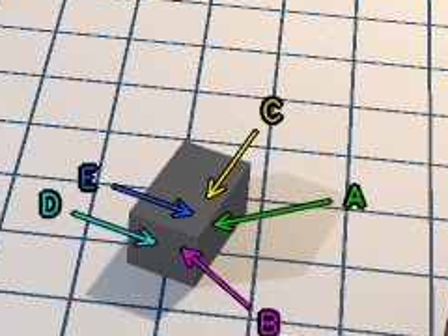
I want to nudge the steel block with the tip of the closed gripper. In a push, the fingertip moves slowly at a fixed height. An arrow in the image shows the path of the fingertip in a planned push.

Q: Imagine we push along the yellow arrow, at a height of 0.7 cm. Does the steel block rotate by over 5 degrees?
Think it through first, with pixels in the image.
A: The push goes from [255, 131] to [208, 196].
In the image, it goes mostly down.
The center of mass is at [189, 212]. Projected to the push's height, it's at [188, 224].
The push's line passes through the center of mass.
Pushing down, through the center of mass, slides it with almost no turn.
Answer: No.
